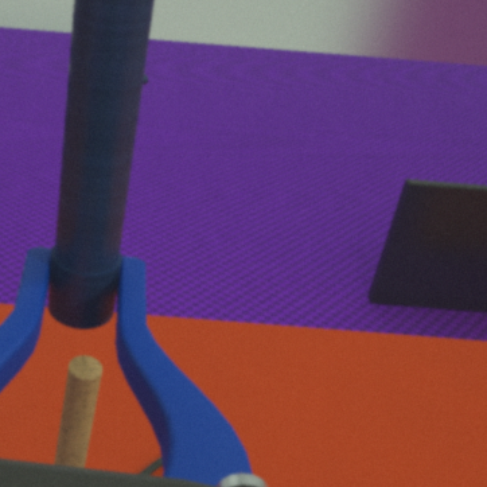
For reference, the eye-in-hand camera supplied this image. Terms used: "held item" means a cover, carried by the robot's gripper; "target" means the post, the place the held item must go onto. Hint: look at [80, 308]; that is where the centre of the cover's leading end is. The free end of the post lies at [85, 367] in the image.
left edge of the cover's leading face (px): [47, 304]
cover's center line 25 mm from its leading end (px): [94, 185]
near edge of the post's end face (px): [83, 379]
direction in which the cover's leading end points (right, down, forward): [-0.08, 0.84, 0.53]
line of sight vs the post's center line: 46°
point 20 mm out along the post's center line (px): [100, 279]
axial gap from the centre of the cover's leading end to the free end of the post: 11.0 mm
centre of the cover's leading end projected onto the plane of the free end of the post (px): [73, 354]
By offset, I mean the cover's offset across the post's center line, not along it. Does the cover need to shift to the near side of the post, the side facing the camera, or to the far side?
near
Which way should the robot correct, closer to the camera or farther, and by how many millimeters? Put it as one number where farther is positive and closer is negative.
-2.8 mm
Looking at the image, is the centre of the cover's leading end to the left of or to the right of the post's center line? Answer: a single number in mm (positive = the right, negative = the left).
-2.5
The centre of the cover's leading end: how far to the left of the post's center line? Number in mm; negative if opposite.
2.5
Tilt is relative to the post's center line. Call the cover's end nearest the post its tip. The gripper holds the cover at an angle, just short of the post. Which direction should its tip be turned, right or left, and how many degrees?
Left, 2 degrees
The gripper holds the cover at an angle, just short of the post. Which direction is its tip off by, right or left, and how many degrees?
Right, 2 degrees
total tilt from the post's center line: 2°
